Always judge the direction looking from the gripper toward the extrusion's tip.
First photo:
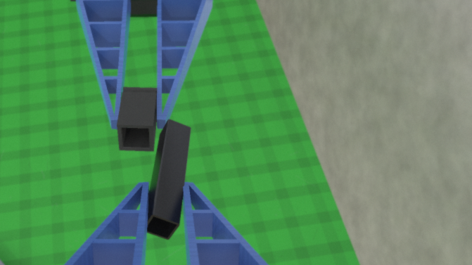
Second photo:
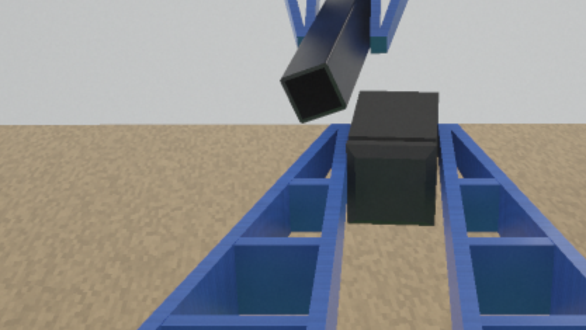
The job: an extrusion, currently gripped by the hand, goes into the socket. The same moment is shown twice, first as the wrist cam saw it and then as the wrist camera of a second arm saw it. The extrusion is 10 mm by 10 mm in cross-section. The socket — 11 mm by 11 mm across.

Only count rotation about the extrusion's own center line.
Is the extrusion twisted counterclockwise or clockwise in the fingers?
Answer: clockwise
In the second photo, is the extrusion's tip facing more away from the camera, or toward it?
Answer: toward
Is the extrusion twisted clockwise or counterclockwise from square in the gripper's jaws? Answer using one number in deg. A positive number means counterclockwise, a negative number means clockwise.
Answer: -22.7
